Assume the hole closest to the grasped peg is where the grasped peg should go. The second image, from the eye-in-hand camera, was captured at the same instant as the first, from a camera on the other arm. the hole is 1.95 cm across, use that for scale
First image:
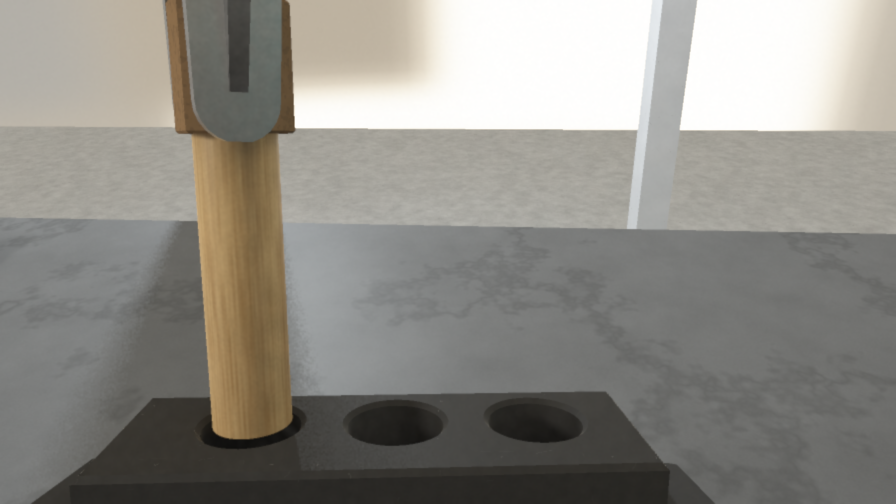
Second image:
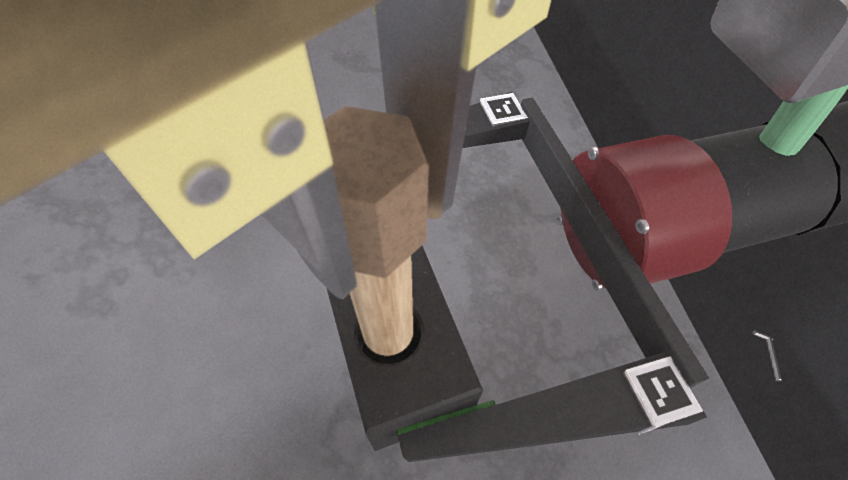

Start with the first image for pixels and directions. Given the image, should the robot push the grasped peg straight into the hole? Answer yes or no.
Yes. It's lined up and straight, so push it straight in.
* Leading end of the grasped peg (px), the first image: (253, 421)
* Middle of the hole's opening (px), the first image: (251, 423)
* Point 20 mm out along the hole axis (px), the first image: (247, 327)
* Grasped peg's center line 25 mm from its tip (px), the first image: (245, 300)
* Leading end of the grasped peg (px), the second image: (387, 330)
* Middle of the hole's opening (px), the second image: (389, 331)
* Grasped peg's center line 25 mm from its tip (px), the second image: (382, 296)
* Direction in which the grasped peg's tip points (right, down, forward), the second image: [0.00, 0.54, 0.84]
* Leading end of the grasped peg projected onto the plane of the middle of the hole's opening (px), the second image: (388, 330)
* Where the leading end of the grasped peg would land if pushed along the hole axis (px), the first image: (253, 422)
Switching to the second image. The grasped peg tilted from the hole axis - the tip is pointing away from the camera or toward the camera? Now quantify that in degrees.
1° away
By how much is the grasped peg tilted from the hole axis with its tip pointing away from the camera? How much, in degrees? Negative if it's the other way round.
1
